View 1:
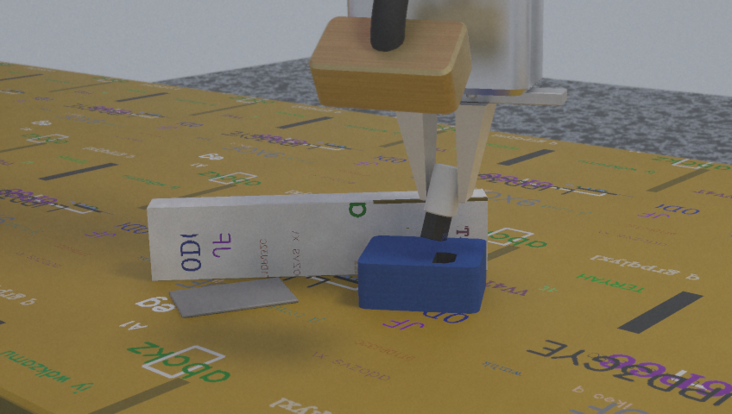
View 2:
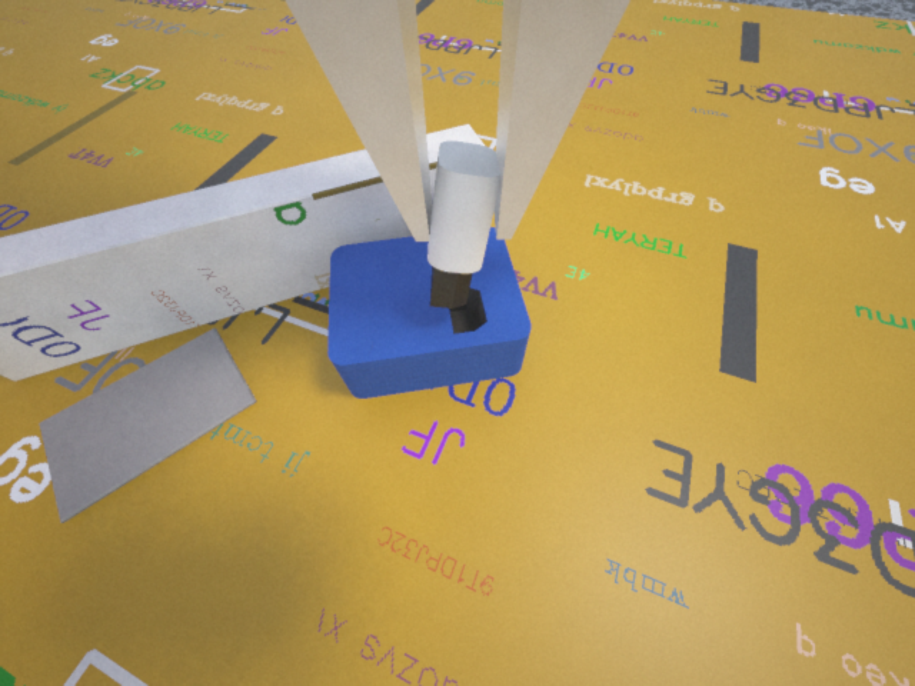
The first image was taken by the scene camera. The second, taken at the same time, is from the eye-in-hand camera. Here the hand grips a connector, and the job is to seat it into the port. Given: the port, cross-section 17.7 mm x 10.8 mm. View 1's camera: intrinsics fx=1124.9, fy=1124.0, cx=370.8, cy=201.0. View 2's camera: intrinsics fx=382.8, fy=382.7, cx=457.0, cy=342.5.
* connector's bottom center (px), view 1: (434, 238)
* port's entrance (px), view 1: (445, 257)
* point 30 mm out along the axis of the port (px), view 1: (444, 199)
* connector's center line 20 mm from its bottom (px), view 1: (443, 199)
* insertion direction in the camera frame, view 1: [0.02, 0.97, 0.26]
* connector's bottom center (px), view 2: (448, 290)
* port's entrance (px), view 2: (466, 308)
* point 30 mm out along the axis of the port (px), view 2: (465, 233)
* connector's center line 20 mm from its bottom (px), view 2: (458, 226)
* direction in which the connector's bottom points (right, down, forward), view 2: [-0.15, 0.71, 0.69]
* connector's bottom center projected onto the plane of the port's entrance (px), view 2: (449, 310)
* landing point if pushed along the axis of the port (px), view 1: (434, 257)

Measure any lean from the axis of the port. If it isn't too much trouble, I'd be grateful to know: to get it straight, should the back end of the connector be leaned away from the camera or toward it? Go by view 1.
Toward

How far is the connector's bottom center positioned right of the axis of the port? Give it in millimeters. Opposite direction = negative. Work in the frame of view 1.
-5.3

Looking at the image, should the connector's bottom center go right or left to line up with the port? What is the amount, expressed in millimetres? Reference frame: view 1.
5.3 mm right

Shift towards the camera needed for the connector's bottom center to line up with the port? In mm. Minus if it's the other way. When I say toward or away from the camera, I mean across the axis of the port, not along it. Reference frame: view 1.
0.5

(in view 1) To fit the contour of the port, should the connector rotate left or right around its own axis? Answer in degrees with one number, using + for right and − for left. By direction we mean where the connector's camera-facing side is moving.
8.7

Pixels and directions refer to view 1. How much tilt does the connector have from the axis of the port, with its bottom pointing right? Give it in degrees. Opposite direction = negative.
-13.2

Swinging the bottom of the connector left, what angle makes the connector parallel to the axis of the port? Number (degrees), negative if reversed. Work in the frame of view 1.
-13.2
